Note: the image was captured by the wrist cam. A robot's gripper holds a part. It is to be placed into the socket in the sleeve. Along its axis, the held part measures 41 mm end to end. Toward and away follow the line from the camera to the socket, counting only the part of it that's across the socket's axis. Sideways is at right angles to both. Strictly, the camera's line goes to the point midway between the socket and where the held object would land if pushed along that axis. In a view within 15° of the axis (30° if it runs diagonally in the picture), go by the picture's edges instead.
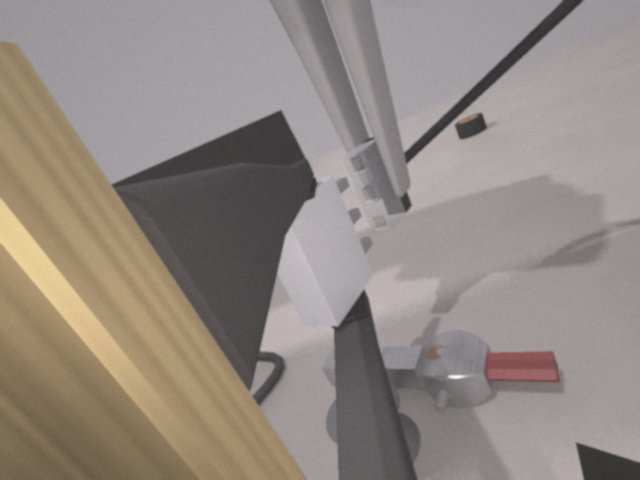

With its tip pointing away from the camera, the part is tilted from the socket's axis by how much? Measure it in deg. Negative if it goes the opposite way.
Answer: +2.4
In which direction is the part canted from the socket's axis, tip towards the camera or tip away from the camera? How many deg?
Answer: 2.4° away
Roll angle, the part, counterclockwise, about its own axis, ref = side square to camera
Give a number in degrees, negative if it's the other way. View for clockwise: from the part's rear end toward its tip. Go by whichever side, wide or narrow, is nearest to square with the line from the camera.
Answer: -28.5
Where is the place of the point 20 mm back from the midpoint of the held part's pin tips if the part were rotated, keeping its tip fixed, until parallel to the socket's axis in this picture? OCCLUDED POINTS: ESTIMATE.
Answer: (328, 240)
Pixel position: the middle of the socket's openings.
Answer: (367, 195)
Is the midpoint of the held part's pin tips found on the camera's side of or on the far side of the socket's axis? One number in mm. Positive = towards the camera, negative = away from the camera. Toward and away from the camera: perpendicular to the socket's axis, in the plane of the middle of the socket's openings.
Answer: -2.7
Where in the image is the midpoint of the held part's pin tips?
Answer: (356, 212)
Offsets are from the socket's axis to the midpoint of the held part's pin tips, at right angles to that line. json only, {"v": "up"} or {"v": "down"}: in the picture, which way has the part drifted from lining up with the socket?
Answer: {"v": "down"}
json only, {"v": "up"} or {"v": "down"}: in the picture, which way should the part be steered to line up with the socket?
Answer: {"v": "up"}
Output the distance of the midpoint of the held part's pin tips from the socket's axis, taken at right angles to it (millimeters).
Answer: 3.0
